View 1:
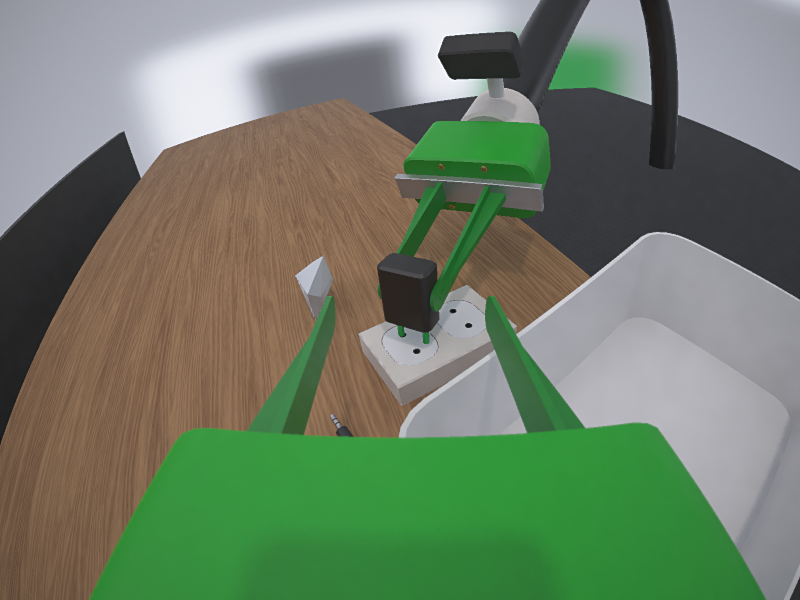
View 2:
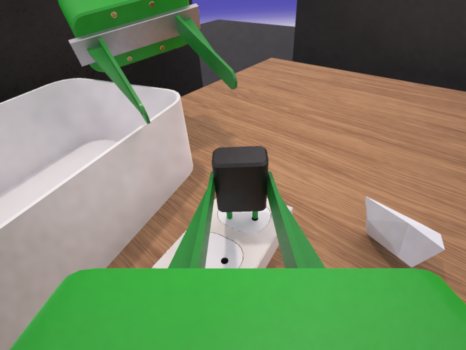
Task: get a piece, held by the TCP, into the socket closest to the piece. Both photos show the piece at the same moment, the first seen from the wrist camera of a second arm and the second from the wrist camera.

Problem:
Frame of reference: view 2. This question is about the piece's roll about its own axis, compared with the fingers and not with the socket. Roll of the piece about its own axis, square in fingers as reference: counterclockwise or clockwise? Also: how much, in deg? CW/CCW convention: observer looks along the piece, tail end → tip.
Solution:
0°
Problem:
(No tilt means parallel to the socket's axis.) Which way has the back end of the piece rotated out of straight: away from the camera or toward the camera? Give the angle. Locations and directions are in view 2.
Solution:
Toward the camera, 3°
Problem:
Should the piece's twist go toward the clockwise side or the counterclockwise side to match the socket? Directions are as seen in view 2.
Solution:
clockwise
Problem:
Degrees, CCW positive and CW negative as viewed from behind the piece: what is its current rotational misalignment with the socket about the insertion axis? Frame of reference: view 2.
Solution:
31°
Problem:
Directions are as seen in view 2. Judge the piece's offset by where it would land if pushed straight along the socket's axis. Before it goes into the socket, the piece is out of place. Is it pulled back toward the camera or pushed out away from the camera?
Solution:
Pulled back
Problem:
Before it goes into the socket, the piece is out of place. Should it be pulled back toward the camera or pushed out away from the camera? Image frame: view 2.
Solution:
Pushed out
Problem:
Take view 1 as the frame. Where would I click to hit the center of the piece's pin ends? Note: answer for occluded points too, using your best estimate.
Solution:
(413, 338)
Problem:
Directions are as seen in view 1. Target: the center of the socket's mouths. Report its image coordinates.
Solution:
(409, 342)
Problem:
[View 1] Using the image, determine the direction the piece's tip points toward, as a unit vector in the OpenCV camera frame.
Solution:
[0.10, 0.81, 0.59]
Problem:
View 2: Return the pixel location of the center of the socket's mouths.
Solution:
(243, 213)
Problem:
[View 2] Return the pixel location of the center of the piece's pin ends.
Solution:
(242, 217)
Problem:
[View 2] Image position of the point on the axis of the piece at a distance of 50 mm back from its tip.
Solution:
(240, 165)
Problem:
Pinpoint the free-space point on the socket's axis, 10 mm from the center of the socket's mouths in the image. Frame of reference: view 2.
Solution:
(243, 204)
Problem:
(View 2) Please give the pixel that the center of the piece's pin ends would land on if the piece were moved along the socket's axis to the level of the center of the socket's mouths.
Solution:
(242, 217)
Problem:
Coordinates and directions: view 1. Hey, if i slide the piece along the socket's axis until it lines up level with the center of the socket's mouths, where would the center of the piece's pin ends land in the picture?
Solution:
(413, 339)
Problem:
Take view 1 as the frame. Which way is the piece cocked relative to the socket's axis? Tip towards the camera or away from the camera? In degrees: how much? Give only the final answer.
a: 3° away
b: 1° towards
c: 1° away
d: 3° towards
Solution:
d
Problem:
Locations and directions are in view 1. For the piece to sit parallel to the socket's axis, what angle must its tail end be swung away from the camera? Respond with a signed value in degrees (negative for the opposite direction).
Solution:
-3
